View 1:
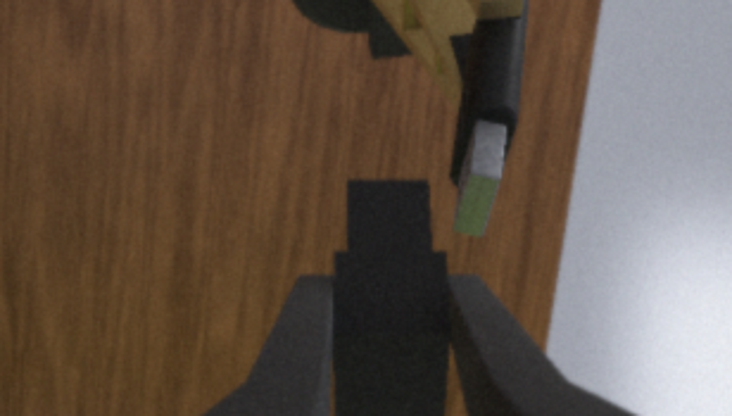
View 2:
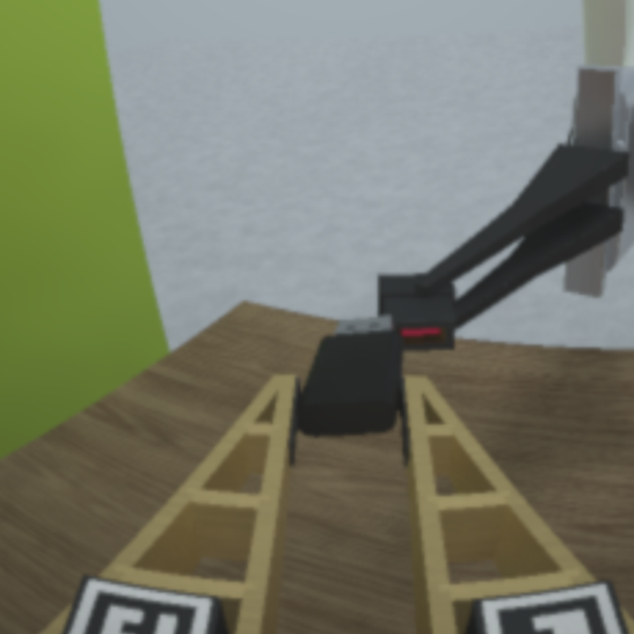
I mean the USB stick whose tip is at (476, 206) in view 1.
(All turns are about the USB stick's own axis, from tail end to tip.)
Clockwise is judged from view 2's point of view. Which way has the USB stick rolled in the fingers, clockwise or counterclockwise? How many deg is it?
9° counterclockwise
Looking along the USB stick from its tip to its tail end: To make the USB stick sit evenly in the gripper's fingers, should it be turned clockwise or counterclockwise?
counterclockwise
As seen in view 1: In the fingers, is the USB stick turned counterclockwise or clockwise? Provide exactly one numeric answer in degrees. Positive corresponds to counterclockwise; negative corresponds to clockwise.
-9
